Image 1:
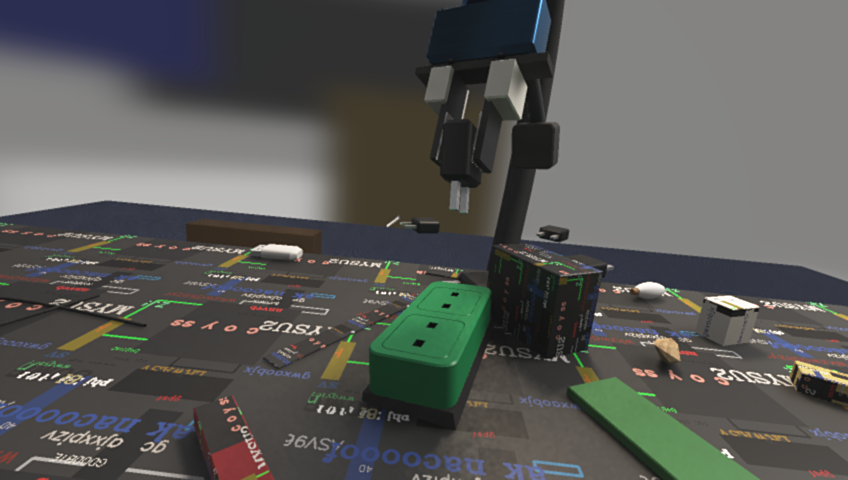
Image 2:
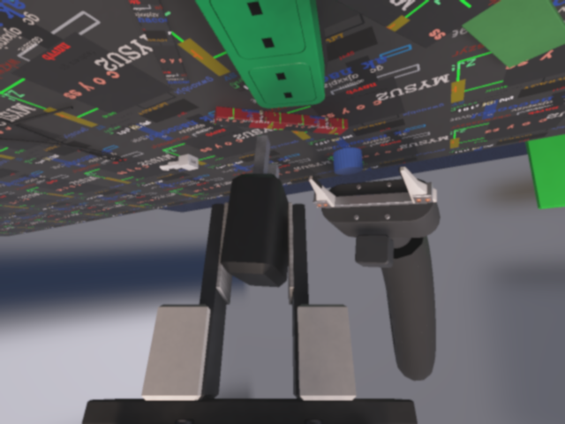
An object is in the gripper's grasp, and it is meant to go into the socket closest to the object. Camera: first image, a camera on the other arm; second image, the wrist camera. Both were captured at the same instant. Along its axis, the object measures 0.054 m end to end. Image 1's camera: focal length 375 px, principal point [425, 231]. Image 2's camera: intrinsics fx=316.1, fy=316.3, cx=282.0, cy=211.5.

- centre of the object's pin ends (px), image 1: [459, 212]
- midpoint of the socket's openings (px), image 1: [450, 299]
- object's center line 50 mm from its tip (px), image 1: [464, 133]
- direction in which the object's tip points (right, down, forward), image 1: [-0.07, 1.00, -0.02]
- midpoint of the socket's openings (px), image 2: [262, 27]
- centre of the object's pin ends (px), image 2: [269, 153]
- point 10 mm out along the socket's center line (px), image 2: [261, 47]
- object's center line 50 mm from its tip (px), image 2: [257, 270]
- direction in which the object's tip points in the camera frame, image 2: [0.08, -0.93, 0.35]
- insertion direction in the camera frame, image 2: [0.01, -0.99, 0.14]
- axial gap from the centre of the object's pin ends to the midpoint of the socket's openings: 59.5 mm
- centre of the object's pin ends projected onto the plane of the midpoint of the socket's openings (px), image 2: [271, 27]
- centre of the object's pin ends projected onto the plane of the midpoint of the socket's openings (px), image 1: [456, 301]

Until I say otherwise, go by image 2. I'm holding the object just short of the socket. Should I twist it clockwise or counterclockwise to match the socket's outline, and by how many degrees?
Counterclockwise, 3 degrees.

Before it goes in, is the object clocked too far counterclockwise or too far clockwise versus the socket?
clockwise

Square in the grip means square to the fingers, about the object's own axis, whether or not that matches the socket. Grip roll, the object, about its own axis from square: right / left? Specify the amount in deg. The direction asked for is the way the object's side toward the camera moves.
left, 9°

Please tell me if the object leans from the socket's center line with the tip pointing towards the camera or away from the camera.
away

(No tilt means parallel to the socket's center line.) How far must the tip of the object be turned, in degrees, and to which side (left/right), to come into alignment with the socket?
4 degrees, left

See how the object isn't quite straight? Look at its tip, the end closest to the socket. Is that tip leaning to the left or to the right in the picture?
Right

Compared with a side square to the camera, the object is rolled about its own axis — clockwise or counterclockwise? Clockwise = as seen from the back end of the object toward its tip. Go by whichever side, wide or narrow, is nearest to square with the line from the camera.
counterclockwise

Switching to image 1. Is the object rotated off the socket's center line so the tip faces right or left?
left

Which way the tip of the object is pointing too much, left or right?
It points too much to the left.

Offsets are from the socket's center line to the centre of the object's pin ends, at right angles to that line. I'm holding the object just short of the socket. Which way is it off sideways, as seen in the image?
Right.

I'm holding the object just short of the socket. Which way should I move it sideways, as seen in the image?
Left.
